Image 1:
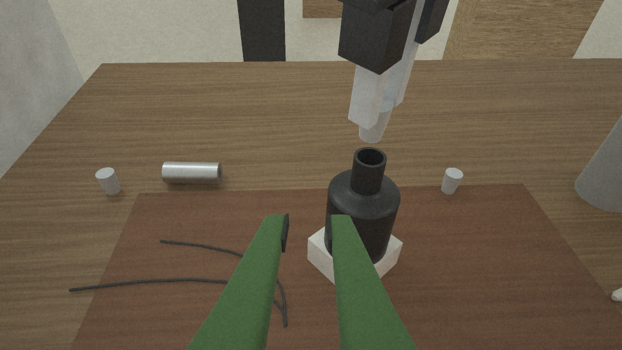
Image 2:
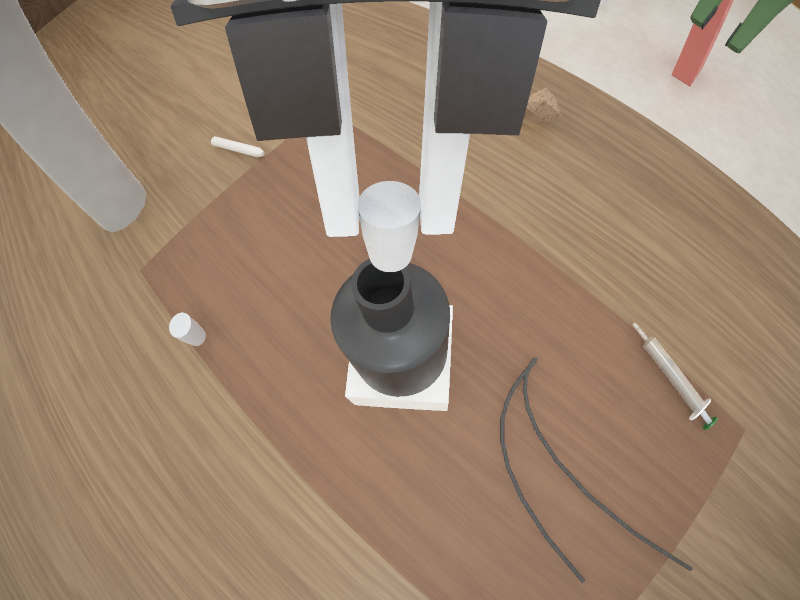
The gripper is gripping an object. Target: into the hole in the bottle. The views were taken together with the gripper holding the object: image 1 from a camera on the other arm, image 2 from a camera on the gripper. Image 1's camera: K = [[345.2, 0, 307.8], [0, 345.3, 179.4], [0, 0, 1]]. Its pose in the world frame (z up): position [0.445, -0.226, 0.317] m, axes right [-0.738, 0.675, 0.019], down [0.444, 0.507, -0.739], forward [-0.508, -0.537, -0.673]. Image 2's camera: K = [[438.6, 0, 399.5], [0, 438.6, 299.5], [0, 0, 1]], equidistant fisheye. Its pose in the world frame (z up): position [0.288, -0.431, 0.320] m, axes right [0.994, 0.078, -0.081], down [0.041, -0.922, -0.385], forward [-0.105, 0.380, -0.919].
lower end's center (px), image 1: (370, 135)
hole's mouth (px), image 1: (370, 156)
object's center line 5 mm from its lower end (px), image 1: (371, 130)
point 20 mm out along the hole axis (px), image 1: (374, 136)
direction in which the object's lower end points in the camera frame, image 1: [-0.03, 0.64, 0.76]
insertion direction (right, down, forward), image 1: [-0.02, 0.74, 0.67]
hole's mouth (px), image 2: (380, 282)
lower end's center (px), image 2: (390, 254)
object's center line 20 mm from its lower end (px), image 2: (389, 222)
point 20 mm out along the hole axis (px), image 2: (374, 261)
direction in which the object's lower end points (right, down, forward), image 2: [-0.01, 0.48, 0.88]
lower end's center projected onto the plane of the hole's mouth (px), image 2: (396, 280)
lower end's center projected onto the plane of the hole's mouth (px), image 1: (365, 160)
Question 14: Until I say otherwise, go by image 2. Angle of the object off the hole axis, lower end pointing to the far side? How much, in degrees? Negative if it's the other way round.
-4
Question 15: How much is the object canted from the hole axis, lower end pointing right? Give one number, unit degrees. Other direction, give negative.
-6
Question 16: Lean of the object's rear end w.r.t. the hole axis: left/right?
right
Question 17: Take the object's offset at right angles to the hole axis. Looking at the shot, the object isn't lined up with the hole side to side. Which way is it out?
Right
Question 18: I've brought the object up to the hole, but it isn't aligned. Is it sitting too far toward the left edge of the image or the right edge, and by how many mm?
The right edge, 6.9 mm
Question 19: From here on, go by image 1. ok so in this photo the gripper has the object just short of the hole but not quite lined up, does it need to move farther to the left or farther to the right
farther to the right
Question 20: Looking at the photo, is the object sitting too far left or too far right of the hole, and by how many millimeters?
Too far left, 3.0 mm
